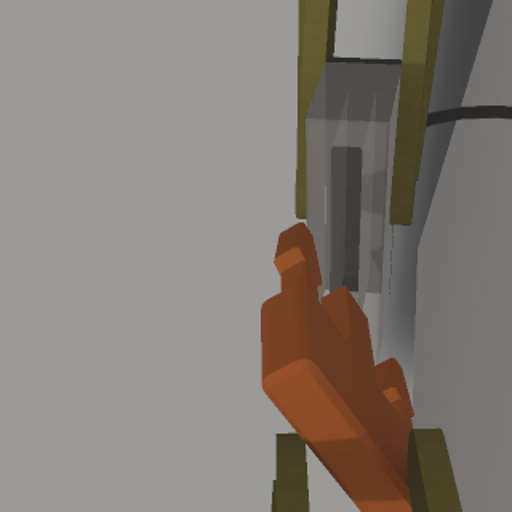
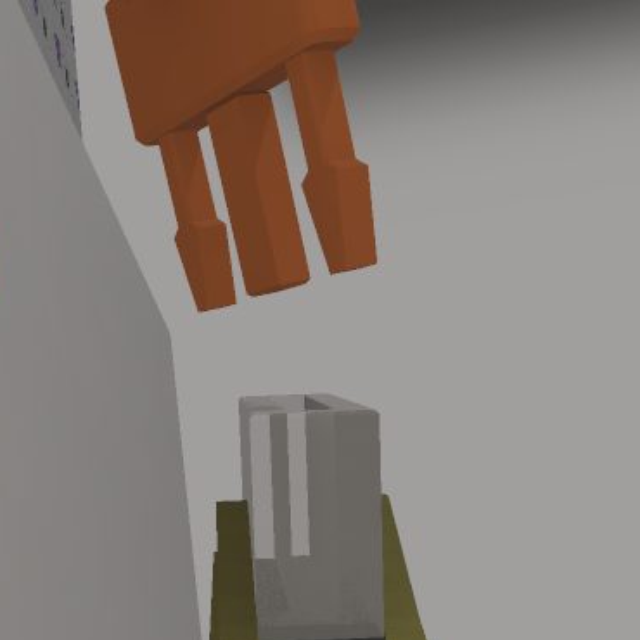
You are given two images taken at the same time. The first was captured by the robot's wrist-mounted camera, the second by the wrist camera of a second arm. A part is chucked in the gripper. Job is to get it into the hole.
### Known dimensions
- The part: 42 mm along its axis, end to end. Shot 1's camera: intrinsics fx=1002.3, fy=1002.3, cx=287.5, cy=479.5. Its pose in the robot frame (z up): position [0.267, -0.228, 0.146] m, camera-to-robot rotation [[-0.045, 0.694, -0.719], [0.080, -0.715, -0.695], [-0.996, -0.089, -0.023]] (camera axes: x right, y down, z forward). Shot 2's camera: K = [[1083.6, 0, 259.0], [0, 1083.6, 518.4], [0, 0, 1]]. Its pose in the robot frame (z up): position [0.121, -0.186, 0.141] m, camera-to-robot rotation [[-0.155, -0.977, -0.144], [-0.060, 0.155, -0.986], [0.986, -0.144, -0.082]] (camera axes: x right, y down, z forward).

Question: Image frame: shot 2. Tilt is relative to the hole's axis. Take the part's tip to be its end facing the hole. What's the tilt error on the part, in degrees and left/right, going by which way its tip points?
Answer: 11° right
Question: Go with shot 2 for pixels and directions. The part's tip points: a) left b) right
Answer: b
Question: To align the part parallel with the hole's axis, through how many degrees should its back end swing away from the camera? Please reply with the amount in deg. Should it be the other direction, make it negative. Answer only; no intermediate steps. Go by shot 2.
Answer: +1
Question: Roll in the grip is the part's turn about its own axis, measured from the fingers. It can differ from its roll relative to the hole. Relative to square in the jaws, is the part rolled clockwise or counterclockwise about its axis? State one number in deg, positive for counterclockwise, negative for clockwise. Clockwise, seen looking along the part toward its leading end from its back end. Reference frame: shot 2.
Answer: +31
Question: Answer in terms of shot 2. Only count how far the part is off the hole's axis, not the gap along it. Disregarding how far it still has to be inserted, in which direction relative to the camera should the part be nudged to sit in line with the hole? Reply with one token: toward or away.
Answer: toward
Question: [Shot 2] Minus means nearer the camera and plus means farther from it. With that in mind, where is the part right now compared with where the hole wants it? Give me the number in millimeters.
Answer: +1.9 mm
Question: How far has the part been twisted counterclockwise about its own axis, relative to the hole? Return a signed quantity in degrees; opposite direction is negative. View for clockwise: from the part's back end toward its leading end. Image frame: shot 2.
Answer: +31
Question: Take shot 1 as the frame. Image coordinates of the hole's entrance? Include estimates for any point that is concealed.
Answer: [344, 252]
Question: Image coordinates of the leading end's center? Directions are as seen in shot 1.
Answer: [344, 306]
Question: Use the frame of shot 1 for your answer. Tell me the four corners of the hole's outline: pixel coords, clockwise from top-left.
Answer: [331, 145], [362, 147], [356, 344], [329, 342]
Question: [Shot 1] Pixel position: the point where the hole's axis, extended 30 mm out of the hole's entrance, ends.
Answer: [320, 355]
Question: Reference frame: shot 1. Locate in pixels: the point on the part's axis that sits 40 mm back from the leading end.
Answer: [364, 471]
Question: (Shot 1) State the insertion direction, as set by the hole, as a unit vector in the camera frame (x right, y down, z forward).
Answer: [0.16, -0.68, 0.72]
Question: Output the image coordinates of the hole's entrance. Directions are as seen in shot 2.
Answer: [296, 402]
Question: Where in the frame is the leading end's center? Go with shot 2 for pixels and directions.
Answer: [279, 290]
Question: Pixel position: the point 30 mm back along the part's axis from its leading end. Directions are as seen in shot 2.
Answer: [222, 36]
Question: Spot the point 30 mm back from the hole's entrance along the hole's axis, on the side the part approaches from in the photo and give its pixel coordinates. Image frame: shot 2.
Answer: [288, 146]
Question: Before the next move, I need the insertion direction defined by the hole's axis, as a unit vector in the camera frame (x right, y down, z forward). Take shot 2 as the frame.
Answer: [0.04, 0.99, 0.15]
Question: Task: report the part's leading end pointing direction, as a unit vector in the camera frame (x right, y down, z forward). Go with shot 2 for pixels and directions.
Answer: [0.22, 0.96, 0.17]
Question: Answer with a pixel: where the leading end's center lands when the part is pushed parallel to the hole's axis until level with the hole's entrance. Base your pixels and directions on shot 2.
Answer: [282, 401]
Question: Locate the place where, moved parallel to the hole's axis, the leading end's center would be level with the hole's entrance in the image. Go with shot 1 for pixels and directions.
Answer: [353, 263]
